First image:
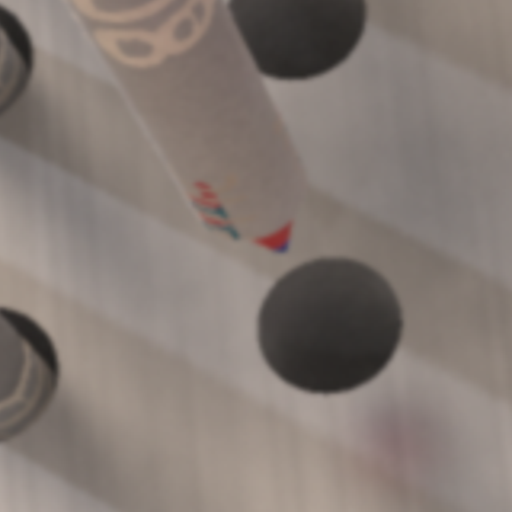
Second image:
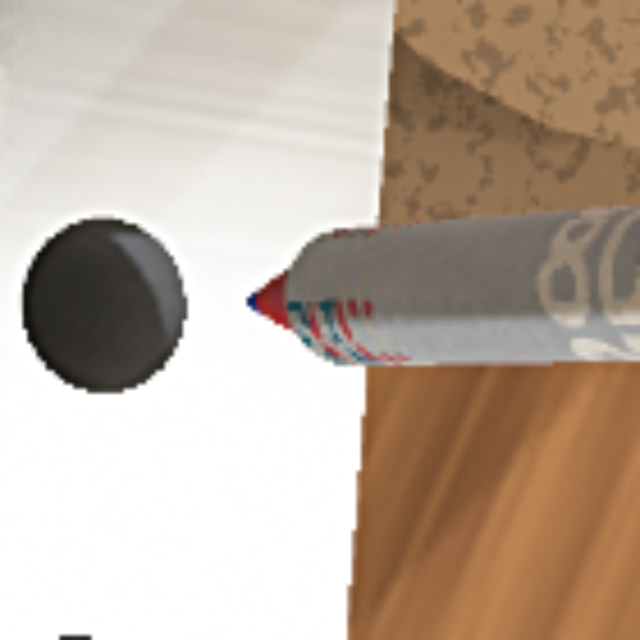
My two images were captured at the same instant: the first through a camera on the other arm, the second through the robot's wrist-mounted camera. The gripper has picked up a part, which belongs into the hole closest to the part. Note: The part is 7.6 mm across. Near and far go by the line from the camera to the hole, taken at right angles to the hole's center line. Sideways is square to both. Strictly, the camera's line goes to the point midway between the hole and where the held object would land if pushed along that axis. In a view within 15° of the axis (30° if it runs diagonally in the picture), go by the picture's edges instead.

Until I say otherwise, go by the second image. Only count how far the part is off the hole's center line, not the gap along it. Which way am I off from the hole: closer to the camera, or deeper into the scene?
Deeper into the scene.

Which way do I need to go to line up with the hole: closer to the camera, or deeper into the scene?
Closer to the camera.

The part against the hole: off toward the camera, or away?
away
